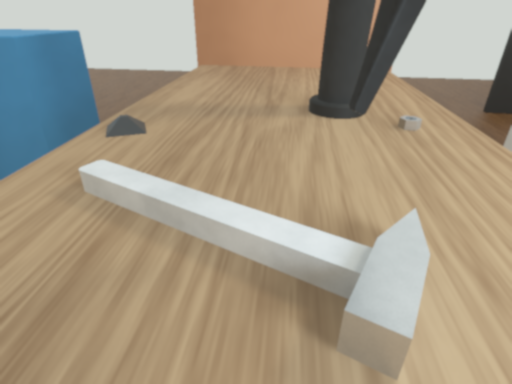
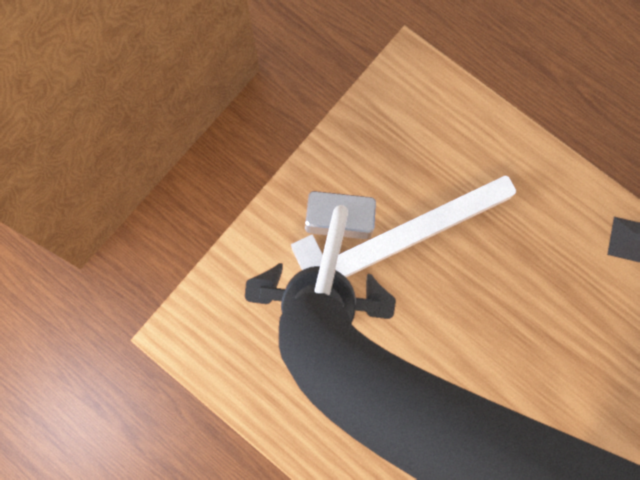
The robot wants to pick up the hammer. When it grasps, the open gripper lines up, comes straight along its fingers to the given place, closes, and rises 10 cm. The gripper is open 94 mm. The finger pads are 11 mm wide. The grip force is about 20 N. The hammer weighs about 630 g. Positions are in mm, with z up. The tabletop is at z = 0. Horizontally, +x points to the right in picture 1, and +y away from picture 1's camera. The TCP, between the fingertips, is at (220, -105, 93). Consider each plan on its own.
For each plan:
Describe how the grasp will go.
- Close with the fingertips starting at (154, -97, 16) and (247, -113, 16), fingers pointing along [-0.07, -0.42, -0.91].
A finger hits the hammer on the way in.
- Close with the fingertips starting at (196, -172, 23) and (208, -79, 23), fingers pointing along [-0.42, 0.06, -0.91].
It slips out of the fingers as they lift.
